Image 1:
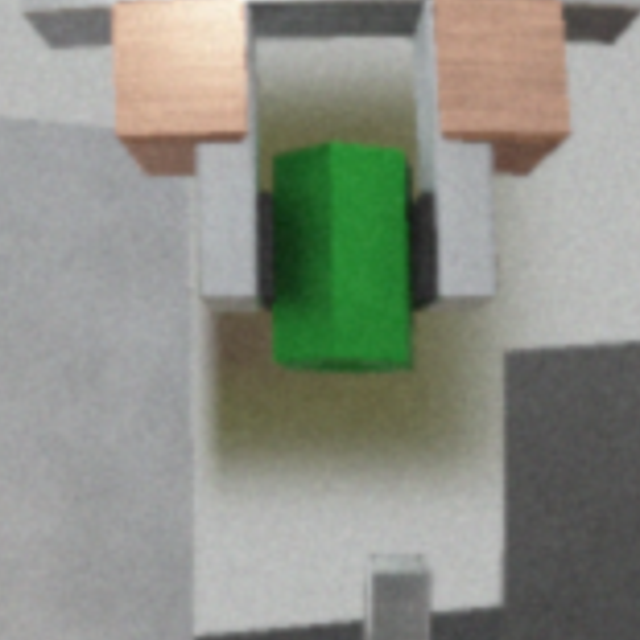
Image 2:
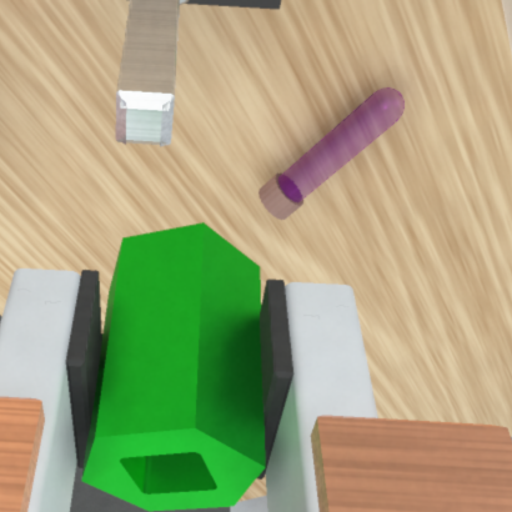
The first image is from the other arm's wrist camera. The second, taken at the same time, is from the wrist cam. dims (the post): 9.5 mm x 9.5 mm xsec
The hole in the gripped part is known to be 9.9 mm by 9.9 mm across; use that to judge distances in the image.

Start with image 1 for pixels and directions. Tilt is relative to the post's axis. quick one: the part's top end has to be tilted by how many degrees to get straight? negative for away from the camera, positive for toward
+3°

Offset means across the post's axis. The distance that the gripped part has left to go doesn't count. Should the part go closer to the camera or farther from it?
Closer

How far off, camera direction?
6.5 mm too far from the camera.

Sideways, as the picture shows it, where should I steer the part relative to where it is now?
Further right

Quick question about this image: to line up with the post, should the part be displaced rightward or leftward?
It should be displaced rightward.

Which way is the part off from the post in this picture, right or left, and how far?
Left, 7.7 mm
